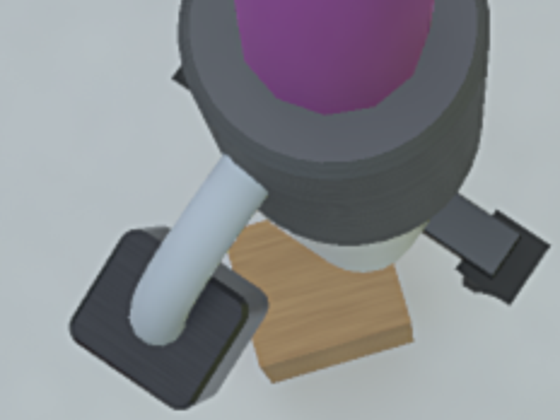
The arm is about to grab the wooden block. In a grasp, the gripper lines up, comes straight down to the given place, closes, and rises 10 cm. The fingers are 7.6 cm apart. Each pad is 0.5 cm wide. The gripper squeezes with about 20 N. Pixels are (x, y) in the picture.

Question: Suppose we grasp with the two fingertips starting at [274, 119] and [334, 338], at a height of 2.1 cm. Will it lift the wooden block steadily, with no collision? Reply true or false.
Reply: false
